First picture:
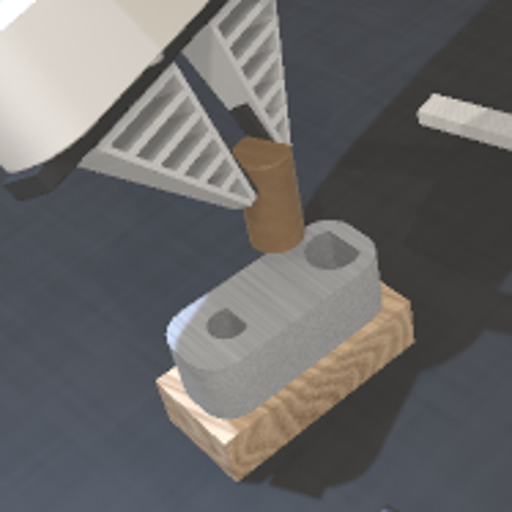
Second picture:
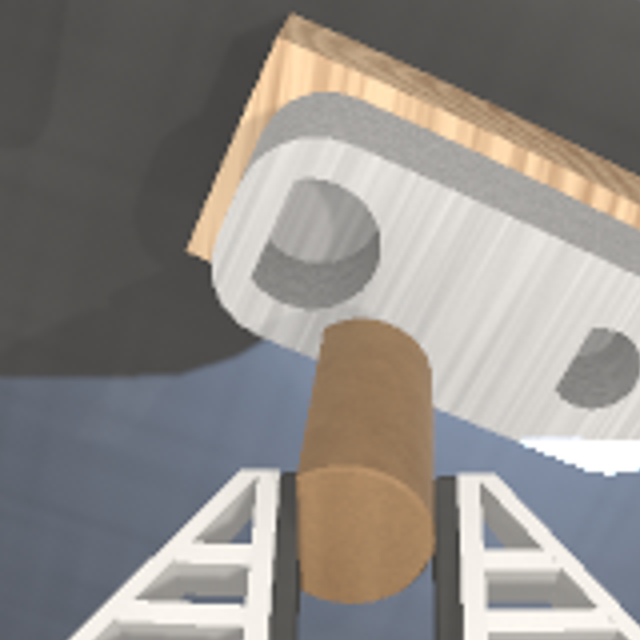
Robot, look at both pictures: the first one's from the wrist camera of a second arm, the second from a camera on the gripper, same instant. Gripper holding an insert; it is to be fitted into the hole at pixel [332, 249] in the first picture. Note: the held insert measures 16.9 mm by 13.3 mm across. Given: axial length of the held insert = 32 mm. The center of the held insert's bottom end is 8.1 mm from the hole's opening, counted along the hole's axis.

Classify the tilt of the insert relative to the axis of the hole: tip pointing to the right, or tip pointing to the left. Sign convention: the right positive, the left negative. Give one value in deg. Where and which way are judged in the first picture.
-1
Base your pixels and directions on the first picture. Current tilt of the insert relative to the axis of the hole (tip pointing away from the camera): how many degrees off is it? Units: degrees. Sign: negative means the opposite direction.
-1
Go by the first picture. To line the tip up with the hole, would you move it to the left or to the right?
right
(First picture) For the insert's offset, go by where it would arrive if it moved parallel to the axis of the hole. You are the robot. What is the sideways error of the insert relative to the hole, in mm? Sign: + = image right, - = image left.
-15.6 mm
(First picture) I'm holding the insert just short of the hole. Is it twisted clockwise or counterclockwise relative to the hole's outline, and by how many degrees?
Counterclockwise, 24 degrees.
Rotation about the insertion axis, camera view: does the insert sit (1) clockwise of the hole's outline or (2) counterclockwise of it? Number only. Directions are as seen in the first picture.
2
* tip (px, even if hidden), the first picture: [277, 235]
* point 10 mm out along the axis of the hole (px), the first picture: [328, 225]
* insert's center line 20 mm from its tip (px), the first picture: [267, 183]
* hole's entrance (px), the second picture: [310, 245]
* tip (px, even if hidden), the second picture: [363, 379]
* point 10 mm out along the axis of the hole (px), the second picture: [303, 278]
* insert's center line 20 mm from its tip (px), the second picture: [354, 470]
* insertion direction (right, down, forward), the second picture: [0.00, -0.48, 0.88]
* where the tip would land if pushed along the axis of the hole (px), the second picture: [365, 347]
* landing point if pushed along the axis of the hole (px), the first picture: [281, 255]
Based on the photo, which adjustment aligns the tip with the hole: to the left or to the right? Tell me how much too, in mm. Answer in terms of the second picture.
8.4 mm left
